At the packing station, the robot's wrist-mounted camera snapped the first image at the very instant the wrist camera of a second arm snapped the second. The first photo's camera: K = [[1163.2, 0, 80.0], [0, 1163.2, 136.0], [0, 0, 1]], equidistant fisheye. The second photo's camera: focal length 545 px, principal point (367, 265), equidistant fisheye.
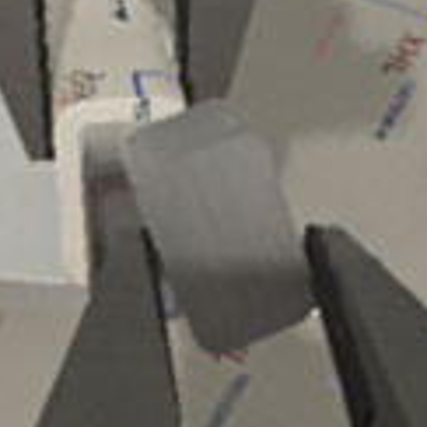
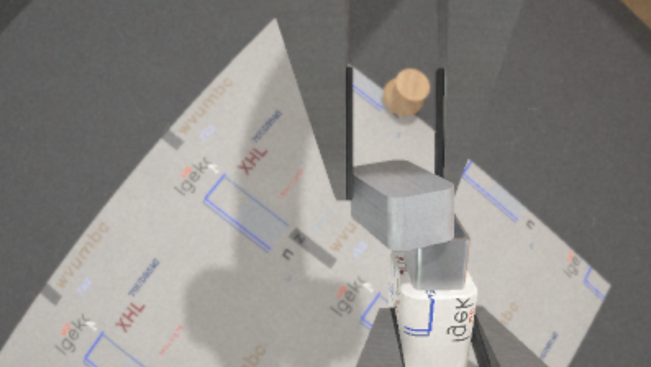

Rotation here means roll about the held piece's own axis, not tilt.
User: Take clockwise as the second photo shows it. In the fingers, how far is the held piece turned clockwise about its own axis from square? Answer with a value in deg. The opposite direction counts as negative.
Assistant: -22.9

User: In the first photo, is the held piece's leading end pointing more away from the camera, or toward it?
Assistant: Away

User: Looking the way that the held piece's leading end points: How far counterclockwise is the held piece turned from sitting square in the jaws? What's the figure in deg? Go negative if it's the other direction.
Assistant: 22.9
